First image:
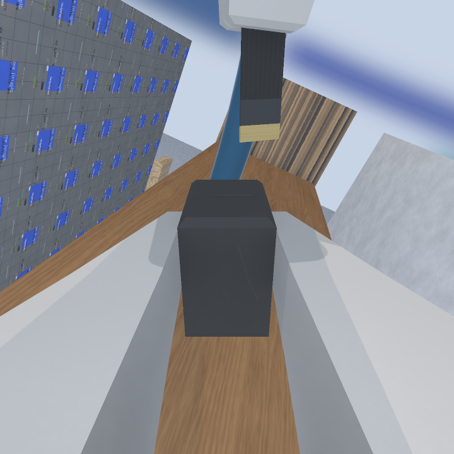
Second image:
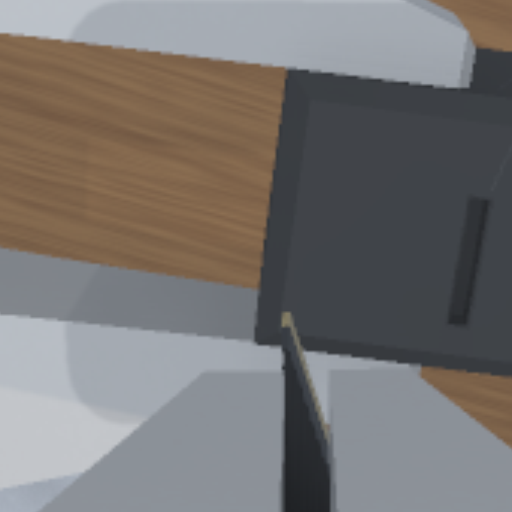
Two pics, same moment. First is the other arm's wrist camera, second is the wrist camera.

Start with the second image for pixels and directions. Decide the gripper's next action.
Roll the held workpiece 25 degrees clockwise, as seen from its back end. Shift the held workpiece 16.3 mm right and 1.1 mm closer to the camera. Then guide it straight in.
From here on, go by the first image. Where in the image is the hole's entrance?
(233, 195)
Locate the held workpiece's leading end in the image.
(259, 140)
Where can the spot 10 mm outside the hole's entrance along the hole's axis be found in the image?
(233, 165)
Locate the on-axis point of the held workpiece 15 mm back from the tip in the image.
(262, 76)
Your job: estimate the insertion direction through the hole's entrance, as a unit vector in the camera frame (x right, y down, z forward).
[0.00, 0.90, 0.43]
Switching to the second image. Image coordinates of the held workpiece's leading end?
(305, 373)
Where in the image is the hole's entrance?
(468, 264)
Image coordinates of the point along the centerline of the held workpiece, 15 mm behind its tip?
(307, 436)
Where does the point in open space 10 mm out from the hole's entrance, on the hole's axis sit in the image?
(479, 292)
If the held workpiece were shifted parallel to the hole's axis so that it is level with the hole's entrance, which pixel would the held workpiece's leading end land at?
(305, 305)
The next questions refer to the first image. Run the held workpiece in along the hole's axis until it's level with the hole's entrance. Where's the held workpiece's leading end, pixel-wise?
(256, 213)
